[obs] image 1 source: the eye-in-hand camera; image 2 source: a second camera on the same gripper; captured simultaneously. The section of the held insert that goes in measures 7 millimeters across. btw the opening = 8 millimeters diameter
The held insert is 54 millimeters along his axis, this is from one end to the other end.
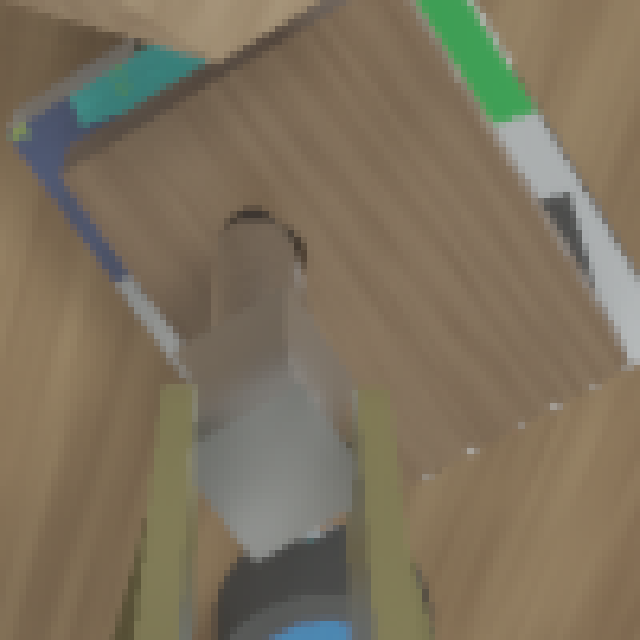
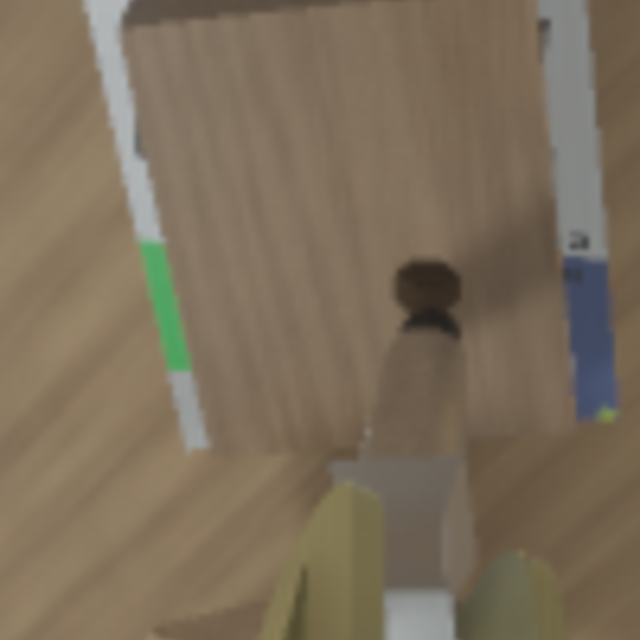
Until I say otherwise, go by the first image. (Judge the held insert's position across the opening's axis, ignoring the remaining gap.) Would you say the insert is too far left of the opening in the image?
Yes
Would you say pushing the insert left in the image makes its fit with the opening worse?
Yes
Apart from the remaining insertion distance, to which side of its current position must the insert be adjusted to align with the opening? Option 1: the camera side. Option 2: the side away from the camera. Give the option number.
2
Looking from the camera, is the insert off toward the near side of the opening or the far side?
Near side
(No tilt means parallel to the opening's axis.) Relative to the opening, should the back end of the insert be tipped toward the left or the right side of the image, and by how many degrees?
Toward the left side, 3 degrees
